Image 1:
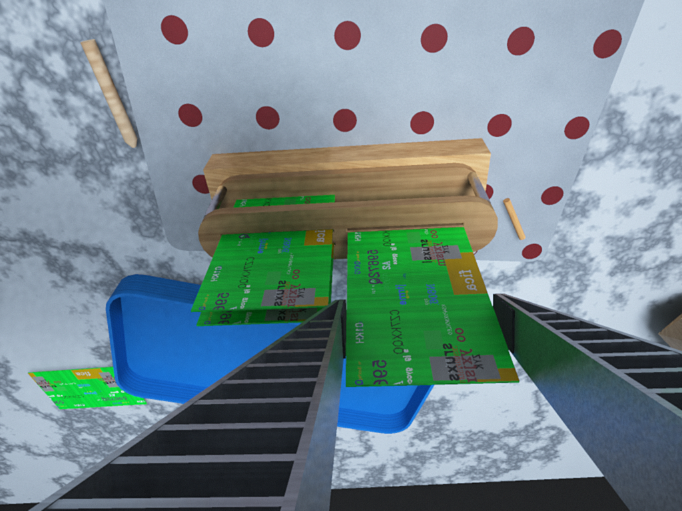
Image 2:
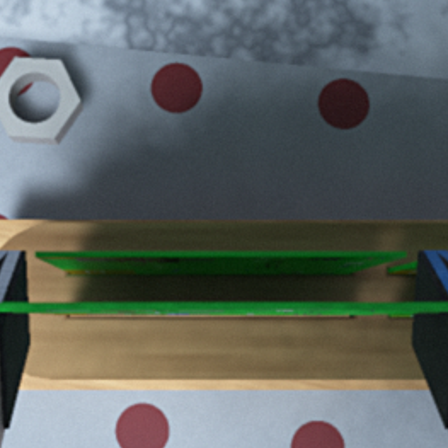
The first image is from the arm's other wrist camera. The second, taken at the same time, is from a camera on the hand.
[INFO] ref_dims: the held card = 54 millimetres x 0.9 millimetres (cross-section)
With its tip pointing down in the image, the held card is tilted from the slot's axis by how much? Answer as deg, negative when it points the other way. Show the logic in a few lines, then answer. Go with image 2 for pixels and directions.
Tip at (210,313)
50 mm back along its center line: (220,310)
If it were straight, that would be at (220,309)
The difference has a component of 0.3 px down in the image
At about 7.05 px/mm, that's 0.3 / 7.05 = 0.0 mm
Its back end leans asin(0.0 / 50) = 0° that way
So: 0
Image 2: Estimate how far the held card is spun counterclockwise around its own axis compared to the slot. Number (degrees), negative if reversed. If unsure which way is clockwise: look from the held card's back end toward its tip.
0
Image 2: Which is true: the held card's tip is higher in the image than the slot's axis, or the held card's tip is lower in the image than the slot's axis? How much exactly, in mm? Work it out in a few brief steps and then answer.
Tip at (210,313), slot at (210,313)
Gap along the axis ≈ 2.4 mm
Pushed straight in, it lands at (209,313)
Its miss has a component of 0.0 px up in the image
Scale that way ≈ 5.34 px/mm
Offset = 0.0 / 5.34 = 0.0 mm
So: 0.0 mm
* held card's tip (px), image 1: (405,230)
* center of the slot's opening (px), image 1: (404,227)
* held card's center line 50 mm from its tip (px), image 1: (418,304)
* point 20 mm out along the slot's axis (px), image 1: (409,253)
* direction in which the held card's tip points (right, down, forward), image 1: [0.02, -0.61, 0.79]
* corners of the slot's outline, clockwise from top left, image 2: (72,309), (348,309), (348,316), (72,316)
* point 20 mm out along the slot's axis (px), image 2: (213,312)
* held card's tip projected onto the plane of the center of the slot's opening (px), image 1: (404,227)
